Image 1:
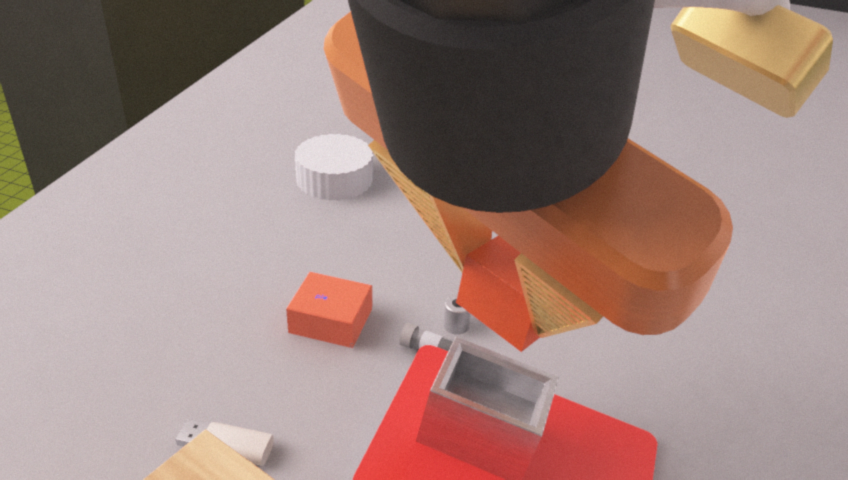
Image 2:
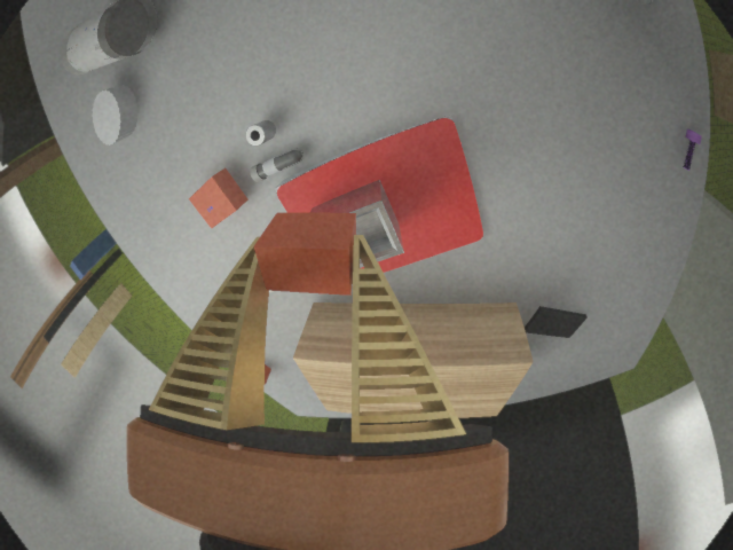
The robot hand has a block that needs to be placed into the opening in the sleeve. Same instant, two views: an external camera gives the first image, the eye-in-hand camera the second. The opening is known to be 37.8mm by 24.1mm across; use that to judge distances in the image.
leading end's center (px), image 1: (504, 315)
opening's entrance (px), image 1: (496, 383)
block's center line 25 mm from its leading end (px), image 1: (516, 271)
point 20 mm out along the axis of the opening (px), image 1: (508, 351)
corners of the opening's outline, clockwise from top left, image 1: (462, 347), (546, 380), (533, 422), (445, 386)
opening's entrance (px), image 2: (352, 243)
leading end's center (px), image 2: (317, 234)
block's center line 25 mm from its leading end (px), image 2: (304, 267)
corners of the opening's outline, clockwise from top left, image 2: (311, 237), (376, 212), (392, 249), (332, 270)
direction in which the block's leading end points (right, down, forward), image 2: [0.06, -0.64, 0.77]
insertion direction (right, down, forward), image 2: [0.02, -0.61, 0.79]
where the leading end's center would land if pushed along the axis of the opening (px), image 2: (323, 216)
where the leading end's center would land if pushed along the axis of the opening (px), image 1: (494, 344)

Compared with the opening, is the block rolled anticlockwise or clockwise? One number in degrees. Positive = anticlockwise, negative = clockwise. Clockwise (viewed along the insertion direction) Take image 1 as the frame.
-24

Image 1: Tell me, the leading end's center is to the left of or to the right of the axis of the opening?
left

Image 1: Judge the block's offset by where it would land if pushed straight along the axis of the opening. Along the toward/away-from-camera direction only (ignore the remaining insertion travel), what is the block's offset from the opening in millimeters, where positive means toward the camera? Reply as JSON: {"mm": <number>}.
{"mm": -20.7}

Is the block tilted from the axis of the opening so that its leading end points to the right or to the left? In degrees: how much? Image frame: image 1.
right, 3°

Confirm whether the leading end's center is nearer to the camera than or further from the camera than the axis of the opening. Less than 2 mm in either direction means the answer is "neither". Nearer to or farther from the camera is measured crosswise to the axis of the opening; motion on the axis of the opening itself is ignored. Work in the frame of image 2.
nearer
